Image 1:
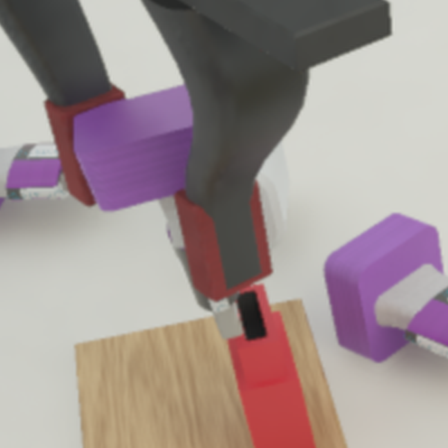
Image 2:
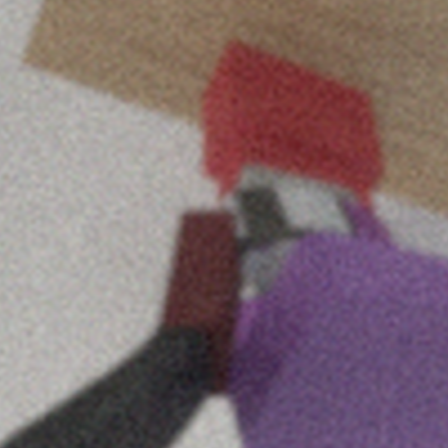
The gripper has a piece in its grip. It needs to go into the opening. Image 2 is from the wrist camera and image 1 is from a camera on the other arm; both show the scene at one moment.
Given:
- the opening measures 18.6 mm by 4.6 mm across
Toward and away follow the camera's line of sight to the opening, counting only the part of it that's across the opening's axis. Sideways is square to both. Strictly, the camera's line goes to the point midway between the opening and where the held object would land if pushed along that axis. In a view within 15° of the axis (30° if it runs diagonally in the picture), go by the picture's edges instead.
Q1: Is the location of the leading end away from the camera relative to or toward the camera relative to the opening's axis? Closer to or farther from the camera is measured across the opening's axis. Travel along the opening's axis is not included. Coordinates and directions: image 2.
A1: toward
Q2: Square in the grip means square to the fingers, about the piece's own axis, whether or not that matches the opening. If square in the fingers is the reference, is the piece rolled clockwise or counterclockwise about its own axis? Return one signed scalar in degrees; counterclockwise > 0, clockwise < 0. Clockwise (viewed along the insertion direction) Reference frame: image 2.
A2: -27
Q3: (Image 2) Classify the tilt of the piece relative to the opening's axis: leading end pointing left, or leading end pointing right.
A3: left
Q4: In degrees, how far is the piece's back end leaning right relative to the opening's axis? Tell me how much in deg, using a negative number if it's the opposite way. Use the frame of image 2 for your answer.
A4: 11
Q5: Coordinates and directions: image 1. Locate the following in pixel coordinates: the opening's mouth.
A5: (251, 315)
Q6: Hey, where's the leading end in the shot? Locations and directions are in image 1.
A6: (229, 319)
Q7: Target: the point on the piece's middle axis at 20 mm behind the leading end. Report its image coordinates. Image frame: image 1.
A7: (194, 231)
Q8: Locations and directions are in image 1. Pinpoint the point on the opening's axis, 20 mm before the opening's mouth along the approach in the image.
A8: (229, 232)
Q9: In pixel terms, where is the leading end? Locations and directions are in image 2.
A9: (295, 188)
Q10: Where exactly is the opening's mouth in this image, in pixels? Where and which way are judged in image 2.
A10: (297, 209)
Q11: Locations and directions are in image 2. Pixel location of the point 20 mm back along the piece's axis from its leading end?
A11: (331, 271)
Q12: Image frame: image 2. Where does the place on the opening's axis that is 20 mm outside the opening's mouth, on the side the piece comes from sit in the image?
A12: (306, 296)
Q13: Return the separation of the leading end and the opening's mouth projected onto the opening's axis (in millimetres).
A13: 1.7 mm
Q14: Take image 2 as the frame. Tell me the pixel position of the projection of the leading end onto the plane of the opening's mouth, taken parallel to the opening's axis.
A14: (294, 181)
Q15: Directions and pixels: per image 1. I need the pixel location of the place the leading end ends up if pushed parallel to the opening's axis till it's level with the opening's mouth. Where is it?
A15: (231, 326)
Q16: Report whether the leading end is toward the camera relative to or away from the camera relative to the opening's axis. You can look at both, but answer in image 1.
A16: toward
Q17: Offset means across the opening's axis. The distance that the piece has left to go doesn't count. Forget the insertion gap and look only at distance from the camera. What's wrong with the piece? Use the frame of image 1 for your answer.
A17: Too close to the camera.
